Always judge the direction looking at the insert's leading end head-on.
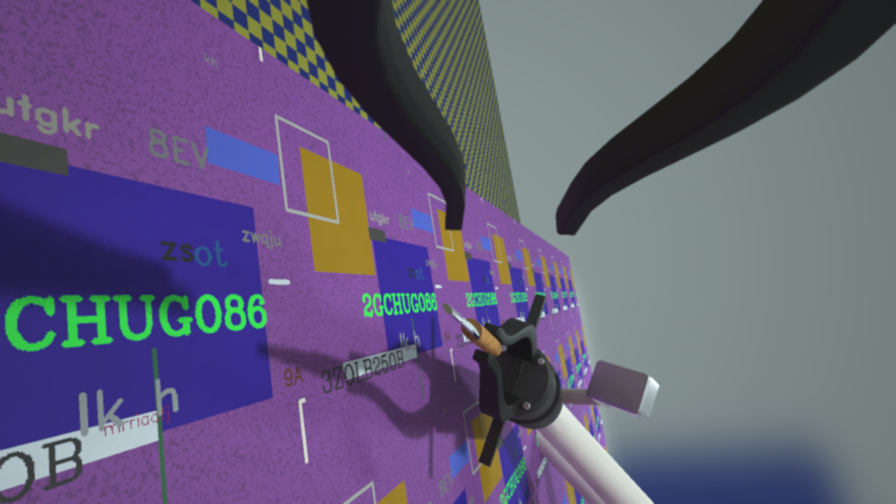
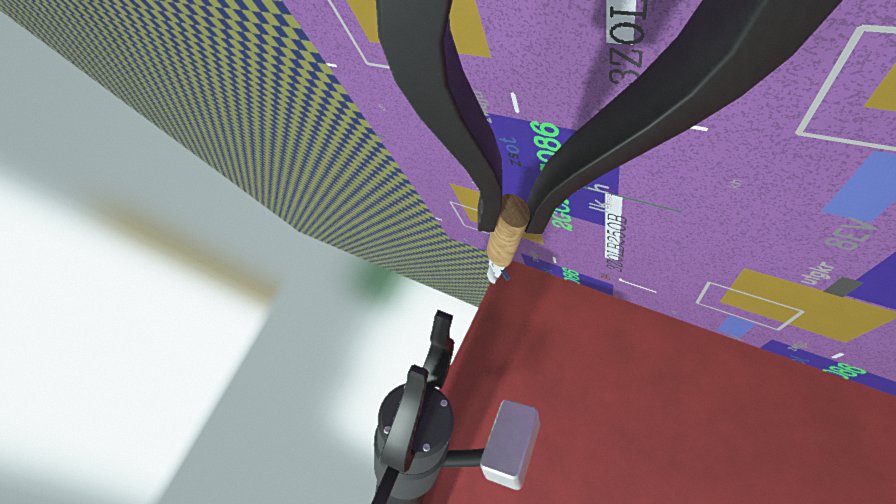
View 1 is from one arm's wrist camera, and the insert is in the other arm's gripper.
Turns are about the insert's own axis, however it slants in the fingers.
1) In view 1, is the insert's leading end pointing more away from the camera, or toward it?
toward
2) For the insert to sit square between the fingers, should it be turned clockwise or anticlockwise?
anticlockwise
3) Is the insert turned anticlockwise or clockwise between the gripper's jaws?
clockwise
